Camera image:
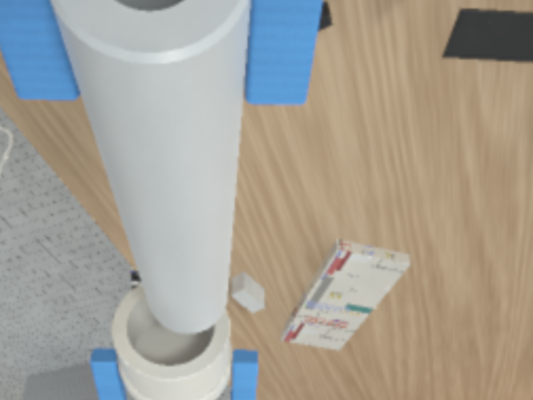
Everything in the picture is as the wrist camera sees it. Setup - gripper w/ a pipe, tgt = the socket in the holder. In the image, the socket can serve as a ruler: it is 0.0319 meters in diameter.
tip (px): (187, 295)
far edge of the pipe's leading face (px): (182, 257)
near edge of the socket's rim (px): (175, 365)
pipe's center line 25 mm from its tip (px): (184, 264)
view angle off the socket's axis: 31°
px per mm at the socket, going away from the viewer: 2.4
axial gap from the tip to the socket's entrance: 13 mm
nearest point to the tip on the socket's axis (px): (167, 306)
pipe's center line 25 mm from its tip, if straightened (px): (183, 247)
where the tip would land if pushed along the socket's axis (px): (189, 314)

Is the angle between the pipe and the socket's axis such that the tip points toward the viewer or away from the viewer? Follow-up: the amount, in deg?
away, 13°

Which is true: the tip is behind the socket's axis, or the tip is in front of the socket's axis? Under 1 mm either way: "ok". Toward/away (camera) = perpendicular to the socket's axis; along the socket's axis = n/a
behind

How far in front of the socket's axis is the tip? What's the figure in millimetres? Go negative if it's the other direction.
-4
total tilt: 13°
